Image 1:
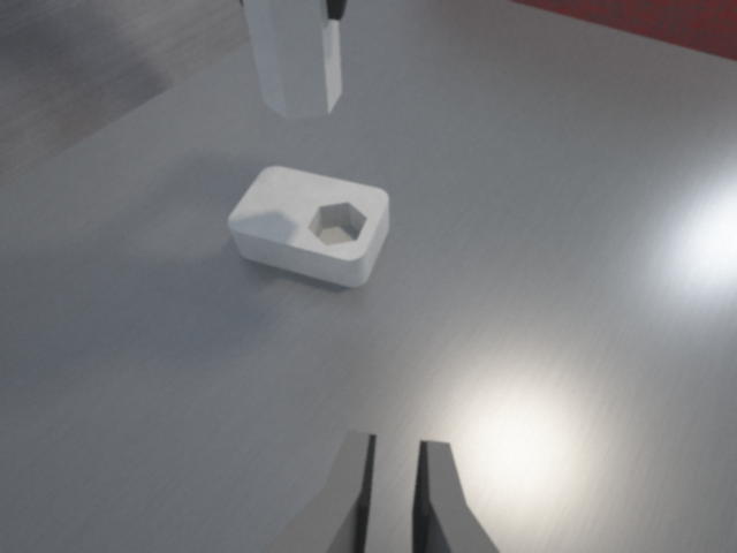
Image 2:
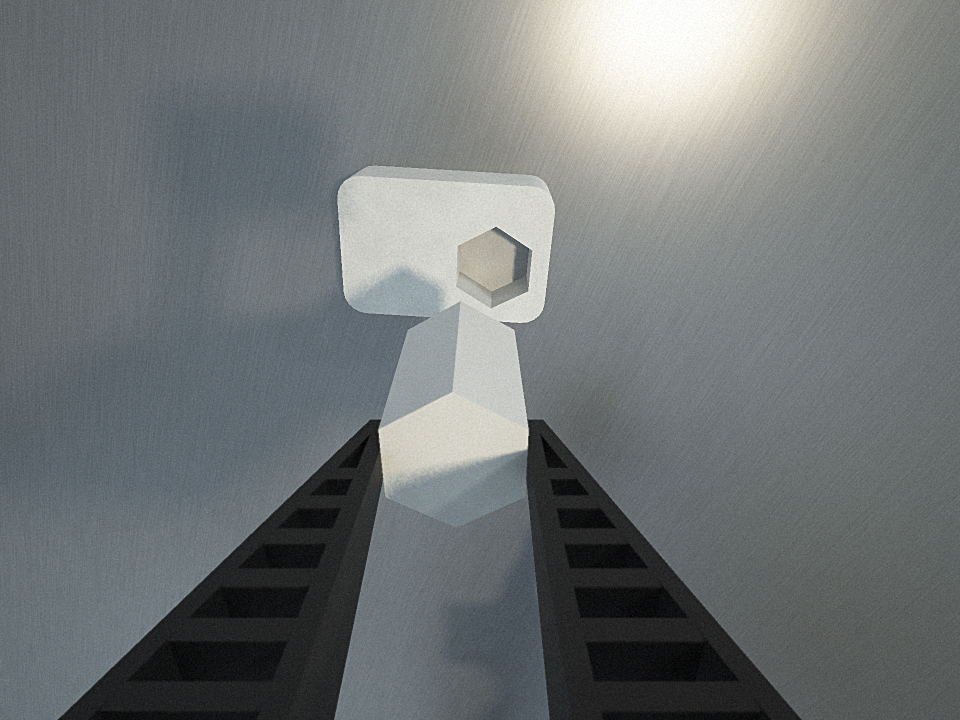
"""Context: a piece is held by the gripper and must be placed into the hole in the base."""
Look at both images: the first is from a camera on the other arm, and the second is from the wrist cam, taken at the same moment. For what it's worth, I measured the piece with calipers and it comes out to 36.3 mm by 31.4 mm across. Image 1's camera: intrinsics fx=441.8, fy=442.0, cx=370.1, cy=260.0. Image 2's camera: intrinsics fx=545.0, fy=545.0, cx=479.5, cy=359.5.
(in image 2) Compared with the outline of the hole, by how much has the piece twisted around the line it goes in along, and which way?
Anticlockwise, 3°.
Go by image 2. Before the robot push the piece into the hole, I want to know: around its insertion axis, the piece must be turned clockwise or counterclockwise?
Clockwise
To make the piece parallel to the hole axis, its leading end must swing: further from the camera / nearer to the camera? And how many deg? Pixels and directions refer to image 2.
nearer, 1 degree
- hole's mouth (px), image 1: [337, 222]
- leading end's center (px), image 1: [303, 97]
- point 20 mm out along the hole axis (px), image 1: [334, 200]
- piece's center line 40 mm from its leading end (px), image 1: [291, 5]
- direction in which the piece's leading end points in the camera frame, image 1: [-0.01, 0.60, 0.80]
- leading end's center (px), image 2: [461, 357]
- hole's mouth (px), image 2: [493, 269]
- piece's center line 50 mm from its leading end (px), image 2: [454, 458]
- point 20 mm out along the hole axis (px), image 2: [492, 284]
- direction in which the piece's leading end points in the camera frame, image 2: [0.00, -0.45, 0.89]
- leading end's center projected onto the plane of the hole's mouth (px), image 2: [474, 268]
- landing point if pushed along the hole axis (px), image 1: [325, 220]
